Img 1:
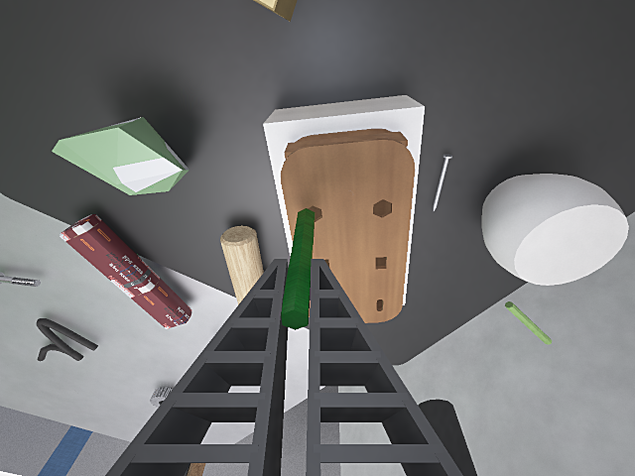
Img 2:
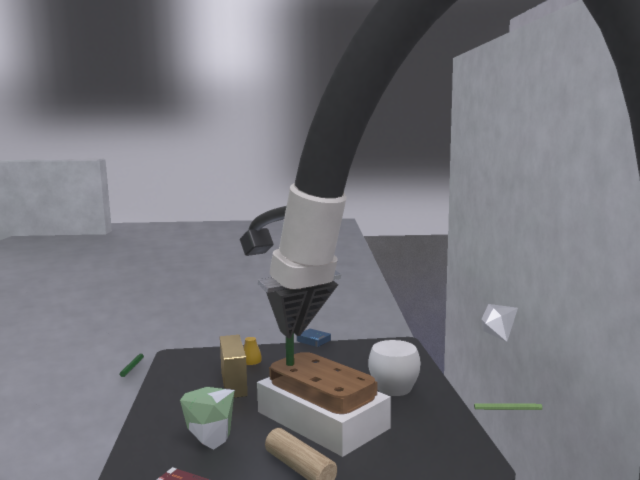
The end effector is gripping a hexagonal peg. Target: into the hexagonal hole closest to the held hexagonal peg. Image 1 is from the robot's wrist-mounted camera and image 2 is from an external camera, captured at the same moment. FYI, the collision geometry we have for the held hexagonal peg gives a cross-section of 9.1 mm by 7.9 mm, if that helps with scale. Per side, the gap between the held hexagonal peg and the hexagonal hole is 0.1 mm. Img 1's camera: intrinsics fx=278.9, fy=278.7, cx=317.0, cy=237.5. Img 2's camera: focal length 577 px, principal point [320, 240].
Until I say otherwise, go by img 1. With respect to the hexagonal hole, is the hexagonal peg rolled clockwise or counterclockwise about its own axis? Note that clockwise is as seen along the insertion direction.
Clockwise
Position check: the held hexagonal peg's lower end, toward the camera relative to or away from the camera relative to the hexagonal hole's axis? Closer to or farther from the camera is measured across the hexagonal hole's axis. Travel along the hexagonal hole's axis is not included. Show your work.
Img 1: tip at [306, 216], hexagonal hole at [313, 214]
Img 2: tip at [290, 364], hexagonal hole at [294, 370]
Let g be the gap along the axis, d the offset away from img 1's camera, and s the offset to the right in img 1
s ≈ -3.4 mm
In img 1 it looks 1.4 mm out along the axis: 0.49 g + 0.87 d + 0.02 s = 1.4
In img 2 it looks 6.1 mm out along the axis: 0.91 g - 0.35 d + 0.2 s = 6.1
Solving: g = 6.7 mm, d = -2.1 mm
=> Toward
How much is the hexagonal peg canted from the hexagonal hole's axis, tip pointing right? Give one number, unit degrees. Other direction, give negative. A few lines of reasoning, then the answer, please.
Tip at [306, 216]
50 mm back along its center line: [297, 294]
If it were straight, that would be at [296, 294]
The difference has a component of 1.2 px right
At about 3.11 px/mm, that's 1.2 / 3.11 = 0.4 mm
Its back end leans asin(0.4 / 50) = 0° that way
=> 0
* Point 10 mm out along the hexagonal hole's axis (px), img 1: [312, 224]
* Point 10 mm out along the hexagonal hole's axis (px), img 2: [293, 361]
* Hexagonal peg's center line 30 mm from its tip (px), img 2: [289, 338]
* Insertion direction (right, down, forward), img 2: [0.02, 0.98, 0.20]
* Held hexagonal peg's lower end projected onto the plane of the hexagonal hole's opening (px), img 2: [290, 370]
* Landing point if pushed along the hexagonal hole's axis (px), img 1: [307, 209]
